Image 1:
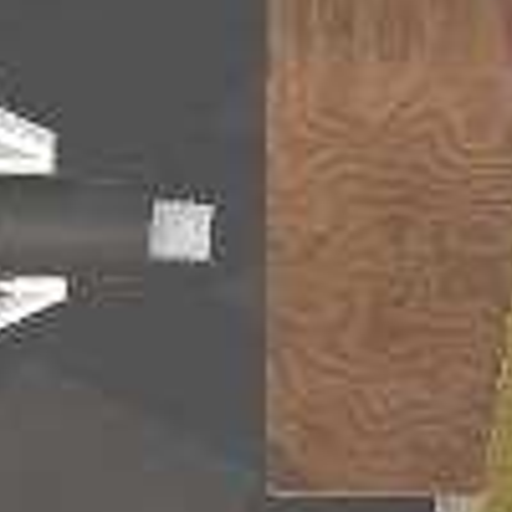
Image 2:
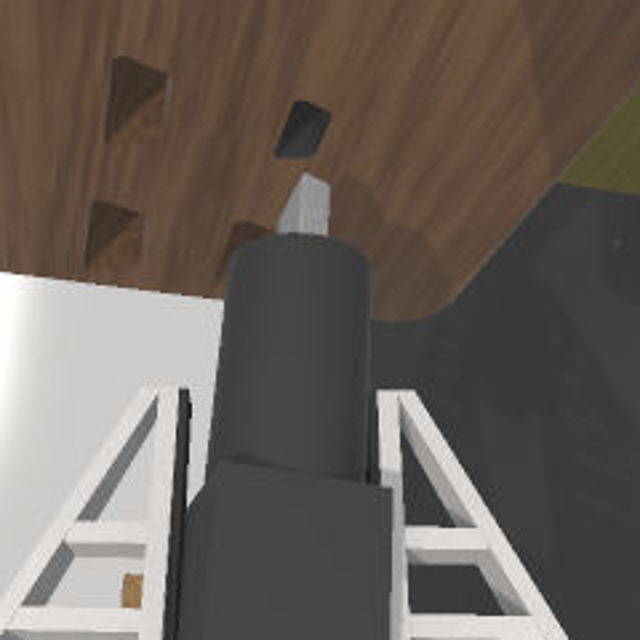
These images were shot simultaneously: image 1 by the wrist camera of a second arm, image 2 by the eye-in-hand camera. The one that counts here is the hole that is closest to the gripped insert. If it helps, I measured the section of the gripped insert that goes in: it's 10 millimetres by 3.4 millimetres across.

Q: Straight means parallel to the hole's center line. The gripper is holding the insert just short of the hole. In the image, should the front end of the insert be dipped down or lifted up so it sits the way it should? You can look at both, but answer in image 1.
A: up

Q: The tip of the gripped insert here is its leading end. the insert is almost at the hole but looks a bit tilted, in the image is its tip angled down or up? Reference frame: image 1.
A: its tip is angled down.

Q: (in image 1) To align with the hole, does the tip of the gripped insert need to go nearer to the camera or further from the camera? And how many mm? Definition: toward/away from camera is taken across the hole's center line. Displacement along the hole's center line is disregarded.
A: 0 mm

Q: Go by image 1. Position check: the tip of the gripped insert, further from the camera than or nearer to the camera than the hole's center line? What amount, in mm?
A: 0 mm

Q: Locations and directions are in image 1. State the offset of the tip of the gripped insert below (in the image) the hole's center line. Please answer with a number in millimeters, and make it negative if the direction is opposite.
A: 0

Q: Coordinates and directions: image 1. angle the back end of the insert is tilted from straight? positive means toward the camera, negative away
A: +2°
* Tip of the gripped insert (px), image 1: [210, 235]
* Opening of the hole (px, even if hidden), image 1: [268, 234]
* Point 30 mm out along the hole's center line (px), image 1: [69, 231]
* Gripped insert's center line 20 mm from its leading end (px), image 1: [77, 228]
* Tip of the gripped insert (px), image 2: [305, 199]
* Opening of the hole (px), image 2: [303, 132]
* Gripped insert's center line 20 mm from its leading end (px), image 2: [293, 369]
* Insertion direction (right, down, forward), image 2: [0.03, -0.89, 0.46]
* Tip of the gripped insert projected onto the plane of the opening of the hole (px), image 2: [306, 133]
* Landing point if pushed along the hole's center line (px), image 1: [268, 236]

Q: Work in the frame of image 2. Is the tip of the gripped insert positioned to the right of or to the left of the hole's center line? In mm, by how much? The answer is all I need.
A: 0 mm
